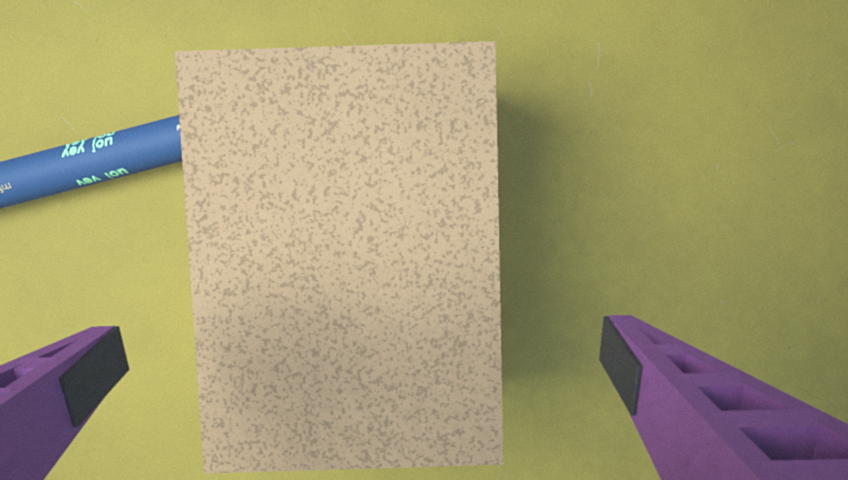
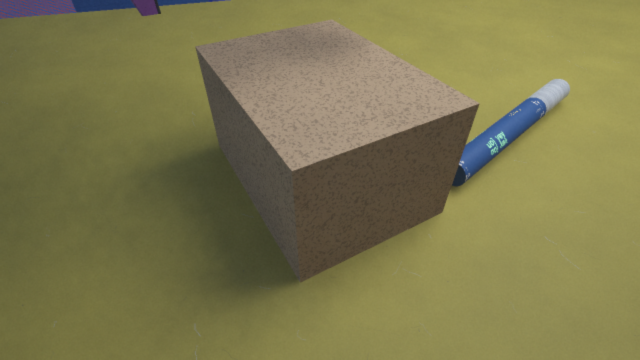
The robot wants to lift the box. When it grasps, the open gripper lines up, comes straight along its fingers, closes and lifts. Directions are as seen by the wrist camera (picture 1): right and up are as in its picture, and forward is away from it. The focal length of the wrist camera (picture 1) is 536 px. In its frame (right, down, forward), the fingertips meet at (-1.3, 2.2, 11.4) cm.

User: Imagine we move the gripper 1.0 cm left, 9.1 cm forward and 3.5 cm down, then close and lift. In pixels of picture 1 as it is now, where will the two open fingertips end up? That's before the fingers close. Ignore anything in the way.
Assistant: (233, 391) and (497, 385)

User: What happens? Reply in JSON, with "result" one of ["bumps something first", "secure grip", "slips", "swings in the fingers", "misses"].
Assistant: {"result": "secure grip"}
